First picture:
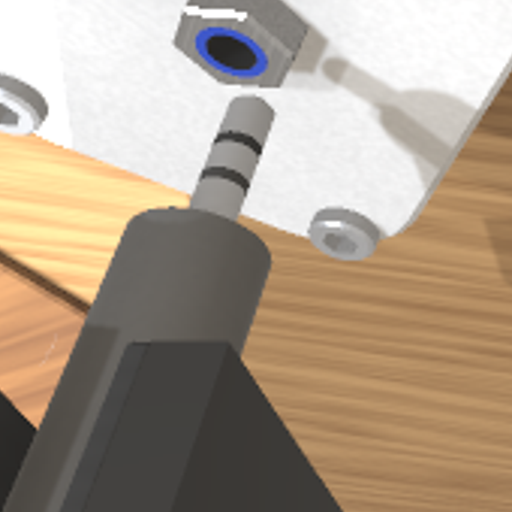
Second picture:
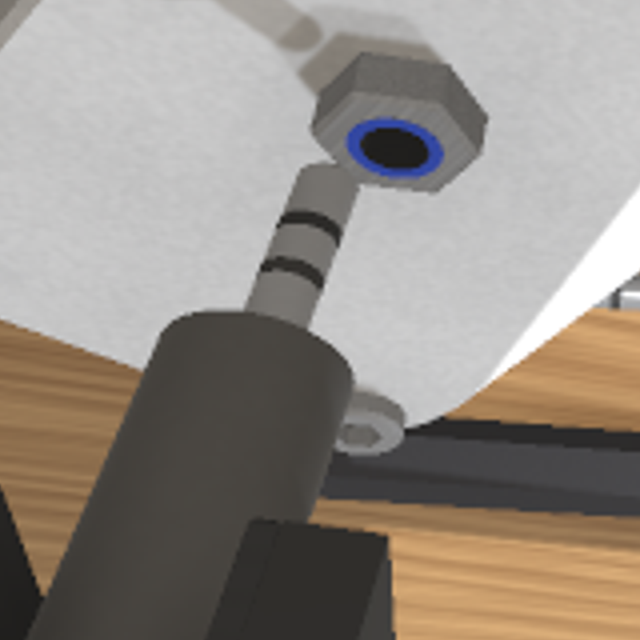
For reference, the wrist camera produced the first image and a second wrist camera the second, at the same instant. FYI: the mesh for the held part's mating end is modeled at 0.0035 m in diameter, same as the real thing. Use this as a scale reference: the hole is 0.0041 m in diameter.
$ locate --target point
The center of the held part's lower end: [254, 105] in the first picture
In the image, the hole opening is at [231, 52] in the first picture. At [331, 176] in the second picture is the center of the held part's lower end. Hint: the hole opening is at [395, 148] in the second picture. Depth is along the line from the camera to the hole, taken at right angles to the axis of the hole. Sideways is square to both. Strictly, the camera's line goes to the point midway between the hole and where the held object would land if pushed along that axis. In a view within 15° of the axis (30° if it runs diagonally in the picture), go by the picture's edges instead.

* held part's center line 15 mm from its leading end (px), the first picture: [194, 260]
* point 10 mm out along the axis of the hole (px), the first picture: [180, 146]
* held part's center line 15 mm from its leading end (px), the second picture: [252, 380]
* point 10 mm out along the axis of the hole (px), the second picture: [366, 275]
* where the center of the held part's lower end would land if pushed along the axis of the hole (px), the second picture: [344, 125]
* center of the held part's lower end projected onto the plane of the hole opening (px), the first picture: [272, 68]
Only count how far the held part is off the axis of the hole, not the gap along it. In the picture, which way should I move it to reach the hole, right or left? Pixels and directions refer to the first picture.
left
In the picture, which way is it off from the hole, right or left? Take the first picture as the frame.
right
